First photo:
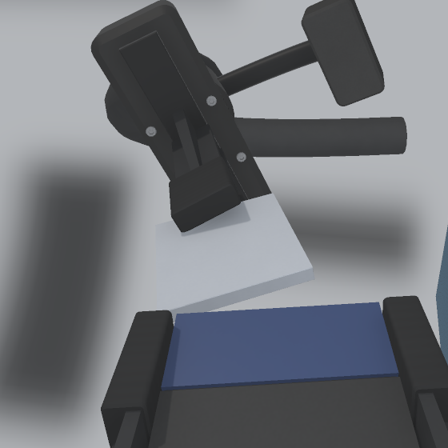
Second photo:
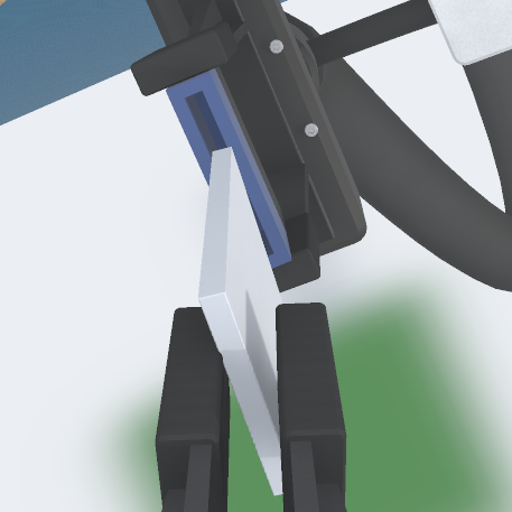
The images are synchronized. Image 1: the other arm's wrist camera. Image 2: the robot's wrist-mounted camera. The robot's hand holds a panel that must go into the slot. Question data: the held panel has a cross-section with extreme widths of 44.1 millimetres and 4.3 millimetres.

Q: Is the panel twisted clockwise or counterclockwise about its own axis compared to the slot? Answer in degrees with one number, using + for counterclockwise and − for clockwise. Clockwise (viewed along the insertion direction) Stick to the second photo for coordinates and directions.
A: -7

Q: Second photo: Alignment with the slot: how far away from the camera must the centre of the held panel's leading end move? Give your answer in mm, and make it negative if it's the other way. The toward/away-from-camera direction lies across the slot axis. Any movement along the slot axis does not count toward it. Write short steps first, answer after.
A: The second photo: leading end at (249, 231), slot at (230, 177)
The first photo: leading end at (238, 296), slot at (279, 324)
Let g be the gap along the axis, d the offset away from the second photo's camera, and s the offset to the right in the second photo
s ≈ 4.6 mm
In the second photo it looks 12.2 mm out along the axis: 0.25 g + 0.97 d - 0.05 s = 12.2
In the first photo it looks 7.9 mm out along the axis: 0.71 g - 0.29 d + 0.64 s = 7.9
Solving: g = 11.1 mm, d = 10.0 mm
Answer: -10.0

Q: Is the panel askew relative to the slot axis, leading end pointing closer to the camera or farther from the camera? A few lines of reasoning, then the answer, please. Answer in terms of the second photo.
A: If it were straight, the panel would be seen about 19° from end-on
It's seen about 32° from end-on
Its back end leans 32 - 19 = 13° farther from the camera, so its leading end points closer to the camera
Answer: Closer

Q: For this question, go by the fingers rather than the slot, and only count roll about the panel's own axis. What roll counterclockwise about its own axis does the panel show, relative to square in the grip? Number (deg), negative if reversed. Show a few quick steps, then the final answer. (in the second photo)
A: Across its leading end, its midline runs from (240, 233) to (258, 229)
Square in the fingers, that would run from (240, 231) to (259, 231)
So it's rolled about 14° counterclockwise
Answer: 14

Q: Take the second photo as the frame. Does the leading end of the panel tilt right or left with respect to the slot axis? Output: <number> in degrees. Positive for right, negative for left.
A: 1
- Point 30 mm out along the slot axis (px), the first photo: (276, 252)
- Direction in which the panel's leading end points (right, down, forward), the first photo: [0.24, 0.36, -0.90]
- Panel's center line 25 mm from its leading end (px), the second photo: (250, 299)
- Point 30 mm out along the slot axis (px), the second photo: (228, 214)
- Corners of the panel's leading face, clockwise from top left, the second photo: (212, 151), (231, 146), (283, 304), (266, 308)
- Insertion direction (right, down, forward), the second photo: [-0.03, -0.16, 0.99]
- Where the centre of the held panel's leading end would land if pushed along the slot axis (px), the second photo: (249, 216)
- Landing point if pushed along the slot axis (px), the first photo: (236, 326)

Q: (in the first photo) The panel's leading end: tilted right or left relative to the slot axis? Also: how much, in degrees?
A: 12 deg right

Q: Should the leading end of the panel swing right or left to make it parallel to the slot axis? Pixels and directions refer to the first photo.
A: Left
